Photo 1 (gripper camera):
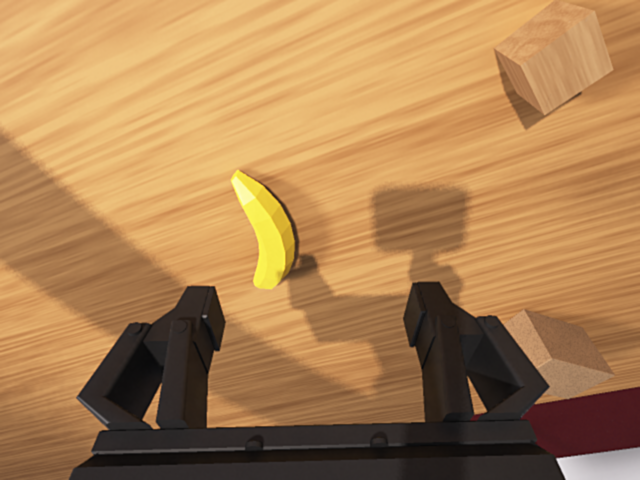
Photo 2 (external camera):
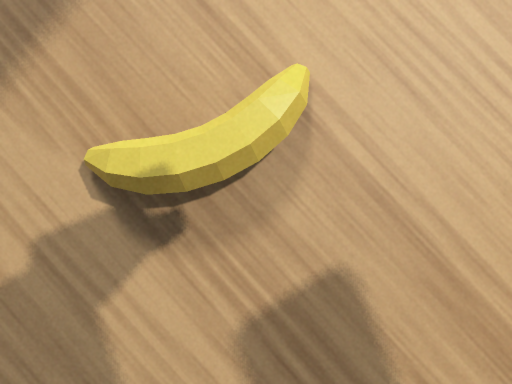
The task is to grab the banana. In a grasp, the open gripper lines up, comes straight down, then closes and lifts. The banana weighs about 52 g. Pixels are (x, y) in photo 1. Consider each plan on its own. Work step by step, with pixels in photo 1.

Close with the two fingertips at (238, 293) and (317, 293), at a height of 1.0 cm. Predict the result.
Way in: clear.
The fingers overlap it by 0.4 cm from their tips.
They meet a corner or a slope.
That's too steep for friction to hold.
Answer: It slips out as the fingers close.

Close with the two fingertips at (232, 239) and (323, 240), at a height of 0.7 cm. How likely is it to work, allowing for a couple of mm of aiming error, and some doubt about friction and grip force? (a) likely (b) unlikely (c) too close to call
Way in: clear.
The fingers overlap it by 1.8 cm from their tips.
Width at the pads: 3.0 cm
Once gripped, the pads press on it head-on.
Weight: about 52 g
Center of mass: (269, 241), 0.5 cm horizontally from the middle of where it's gripped
The pads can hold that.
Answer: a
